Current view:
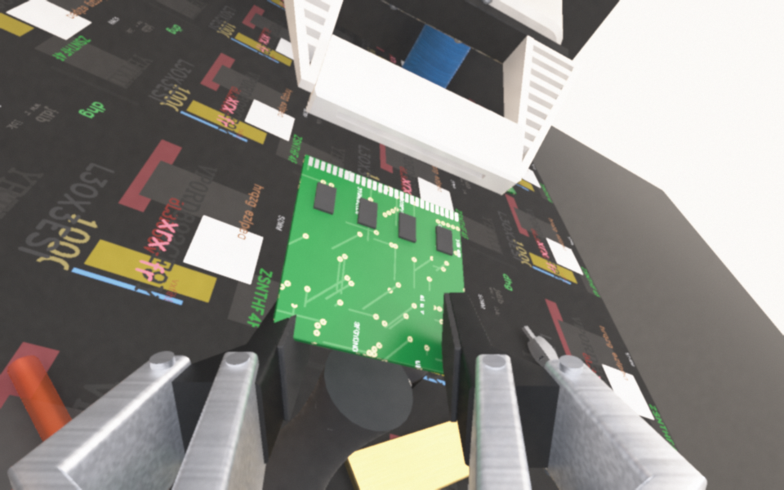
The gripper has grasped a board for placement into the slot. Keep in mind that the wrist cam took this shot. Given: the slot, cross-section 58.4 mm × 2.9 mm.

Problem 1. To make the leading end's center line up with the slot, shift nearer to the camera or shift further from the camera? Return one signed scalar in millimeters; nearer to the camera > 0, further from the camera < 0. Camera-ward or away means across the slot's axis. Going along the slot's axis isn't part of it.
-0.4
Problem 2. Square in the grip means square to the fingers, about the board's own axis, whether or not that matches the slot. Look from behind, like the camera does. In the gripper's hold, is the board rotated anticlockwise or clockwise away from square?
It's rotated clockwise by 29 degrees.
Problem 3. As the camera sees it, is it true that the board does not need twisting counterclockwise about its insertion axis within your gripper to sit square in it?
No
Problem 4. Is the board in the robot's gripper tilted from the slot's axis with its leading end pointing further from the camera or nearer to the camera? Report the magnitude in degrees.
Further, 8°
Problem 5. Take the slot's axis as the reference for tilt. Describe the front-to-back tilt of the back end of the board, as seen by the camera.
Leaning toward the camera
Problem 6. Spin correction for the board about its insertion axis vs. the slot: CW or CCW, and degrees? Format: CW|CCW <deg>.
CCW 3
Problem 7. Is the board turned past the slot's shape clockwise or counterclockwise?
clockwise
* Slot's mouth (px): x=414, y=147
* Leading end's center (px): x=386, y=186
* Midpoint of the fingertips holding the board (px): x=375, y=324
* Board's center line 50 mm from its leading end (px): x=380, y=323
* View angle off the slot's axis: 50°
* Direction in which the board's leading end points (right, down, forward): [0.03, -0.81, 0.58]
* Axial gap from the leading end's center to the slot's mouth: 19.0 mm
